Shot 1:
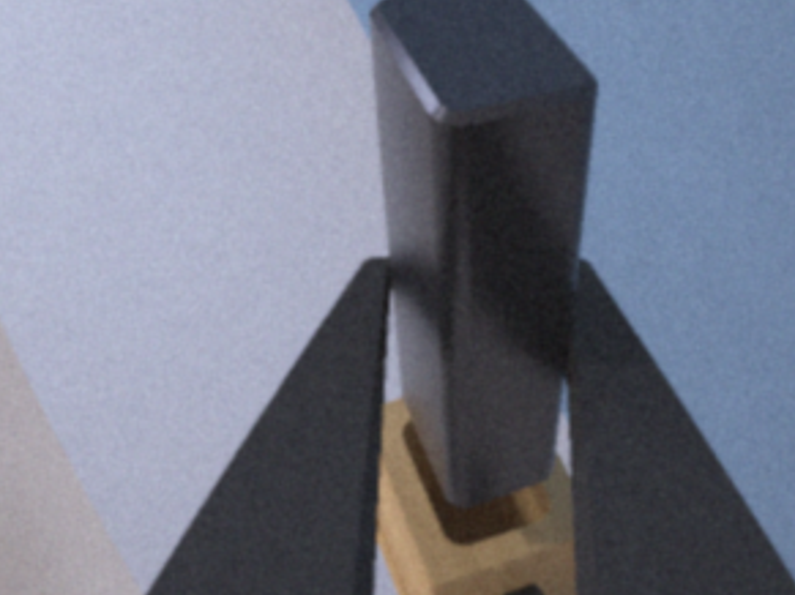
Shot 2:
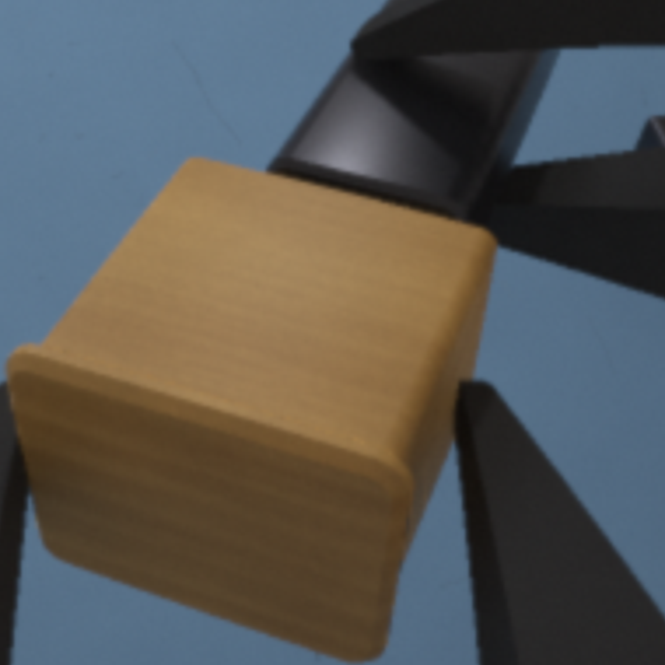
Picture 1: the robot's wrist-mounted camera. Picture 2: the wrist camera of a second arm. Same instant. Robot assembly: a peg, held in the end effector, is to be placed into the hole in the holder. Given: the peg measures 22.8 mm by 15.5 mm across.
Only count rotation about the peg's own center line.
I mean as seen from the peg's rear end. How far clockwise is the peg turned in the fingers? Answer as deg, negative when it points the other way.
-22
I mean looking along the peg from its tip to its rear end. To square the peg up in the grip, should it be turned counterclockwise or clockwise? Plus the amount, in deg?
counterclockwise, 22°
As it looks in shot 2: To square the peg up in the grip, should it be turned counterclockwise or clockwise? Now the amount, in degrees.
counterclockwise, 22°
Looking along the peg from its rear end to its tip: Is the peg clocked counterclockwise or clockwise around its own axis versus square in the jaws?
counterclockwise
